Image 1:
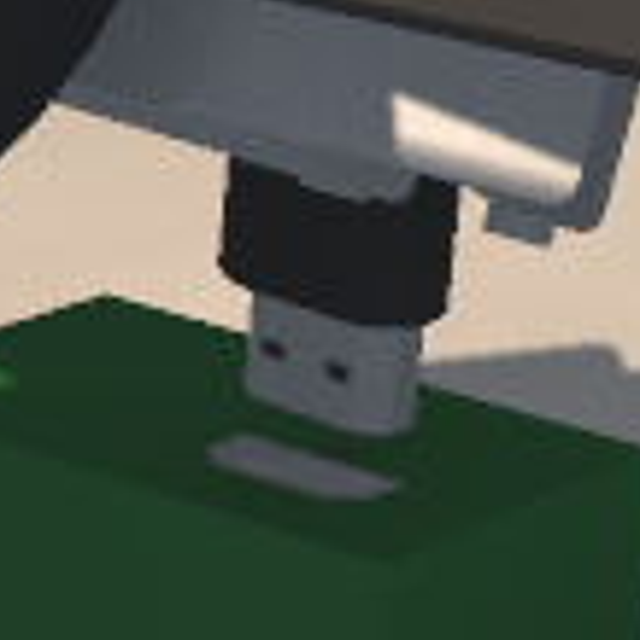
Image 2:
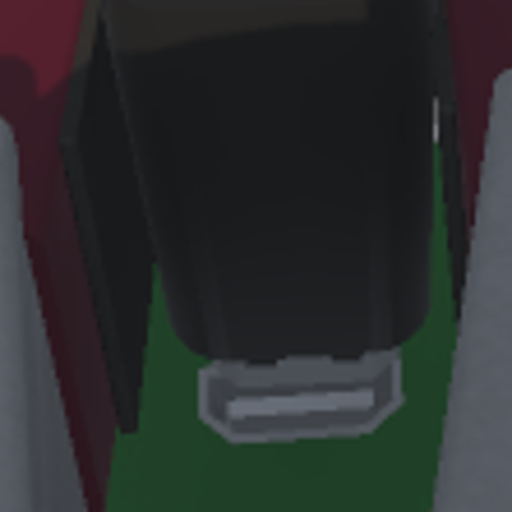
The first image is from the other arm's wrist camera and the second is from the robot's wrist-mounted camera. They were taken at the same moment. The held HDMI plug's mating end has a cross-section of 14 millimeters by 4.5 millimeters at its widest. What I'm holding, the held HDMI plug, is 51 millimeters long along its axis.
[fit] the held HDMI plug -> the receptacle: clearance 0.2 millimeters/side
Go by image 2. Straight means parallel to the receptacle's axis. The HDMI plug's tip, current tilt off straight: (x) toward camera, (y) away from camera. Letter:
x

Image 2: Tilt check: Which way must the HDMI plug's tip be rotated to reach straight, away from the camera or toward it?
The tip must be rotated 2° away from the camera.

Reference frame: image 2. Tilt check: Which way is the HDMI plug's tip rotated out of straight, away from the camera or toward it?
The tip is rotated 2° toward the camera.

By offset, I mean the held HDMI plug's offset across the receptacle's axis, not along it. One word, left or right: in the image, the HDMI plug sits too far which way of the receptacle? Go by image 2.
right

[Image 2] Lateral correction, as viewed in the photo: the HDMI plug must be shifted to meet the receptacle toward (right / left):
Left

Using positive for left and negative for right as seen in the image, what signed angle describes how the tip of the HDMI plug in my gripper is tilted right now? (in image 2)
3°

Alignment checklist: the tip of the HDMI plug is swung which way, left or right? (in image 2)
left

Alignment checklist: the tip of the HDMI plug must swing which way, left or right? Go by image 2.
right

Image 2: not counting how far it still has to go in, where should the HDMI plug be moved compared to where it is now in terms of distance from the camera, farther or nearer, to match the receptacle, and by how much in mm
nearer, 1 mm

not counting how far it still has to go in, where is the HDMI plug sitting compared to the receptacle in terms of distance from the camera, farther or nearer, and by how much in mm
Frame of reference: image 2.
farther, 1 mm

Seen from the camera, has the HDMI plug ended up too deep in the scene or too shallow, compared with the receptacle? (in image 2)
Too deep
